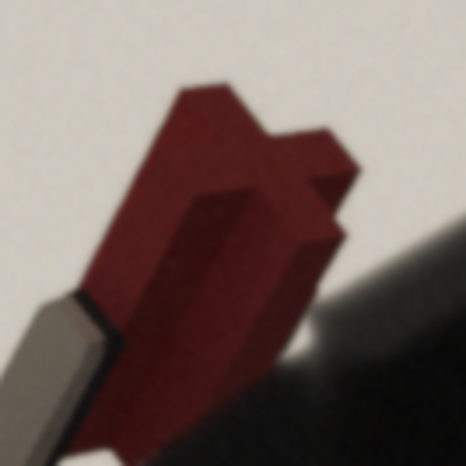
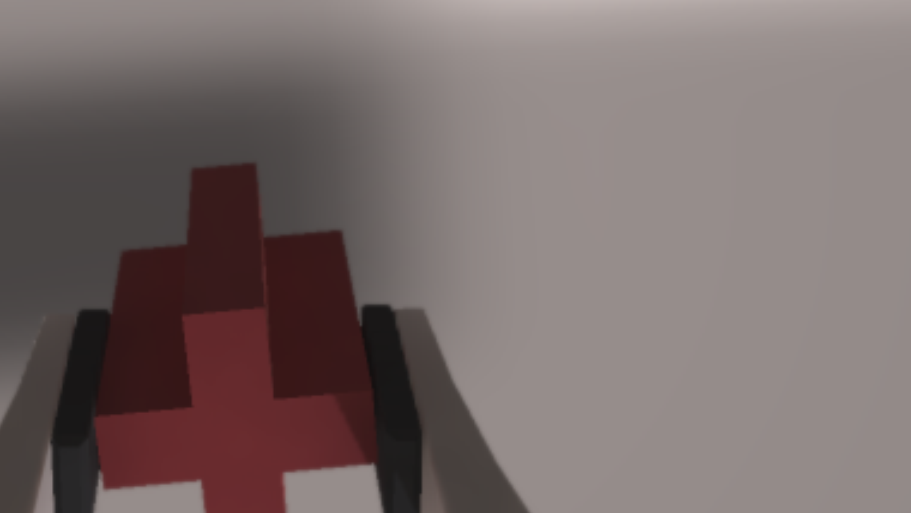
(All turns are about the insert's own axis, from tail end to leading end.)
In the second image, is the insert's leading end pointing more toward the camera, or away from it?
Away
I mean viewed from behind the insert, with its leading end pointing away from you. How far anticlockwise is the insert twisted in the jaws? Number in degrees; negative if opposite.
4.8
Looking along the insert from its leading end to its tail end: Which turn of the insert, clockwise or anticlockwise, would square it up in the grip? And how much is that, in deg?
4.8° anticlockwise
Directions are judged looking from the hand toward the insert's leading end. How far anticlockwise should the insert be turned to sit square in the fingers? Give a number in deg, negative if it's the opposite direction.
-4.8
